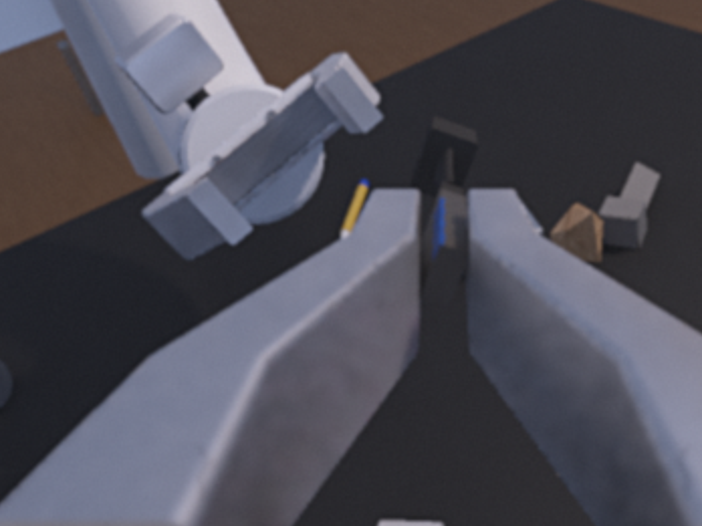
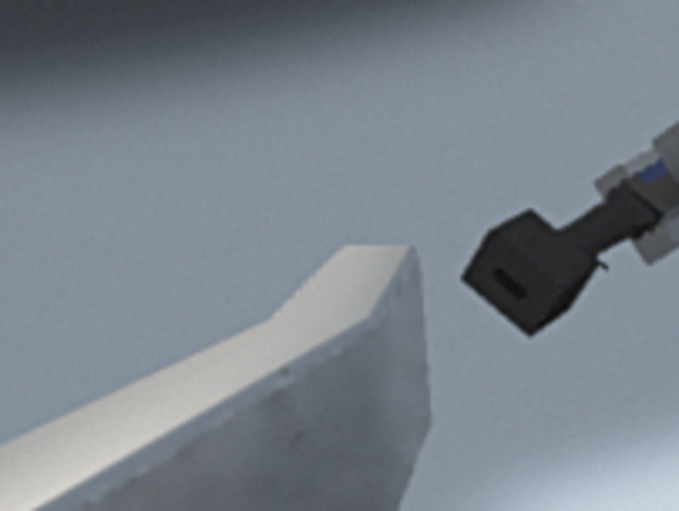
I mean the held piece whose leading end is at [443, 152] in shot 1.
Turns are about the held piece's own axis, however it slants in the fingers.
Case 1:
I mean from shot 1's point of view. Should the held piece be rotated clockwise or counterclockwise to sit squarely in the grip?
Counterclockwise
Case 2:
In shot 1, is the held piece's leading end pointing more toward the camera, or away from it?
Away
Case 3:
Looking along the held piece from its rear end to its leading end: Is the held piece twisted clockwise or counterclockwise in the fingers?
Clockwise
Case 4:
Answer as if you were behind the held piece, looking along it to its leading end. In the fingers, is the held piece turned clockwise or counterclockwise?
Clockwise
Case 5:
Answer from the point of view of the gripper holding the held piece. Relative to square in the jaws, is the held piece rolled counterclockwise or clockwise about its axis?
Clockwise
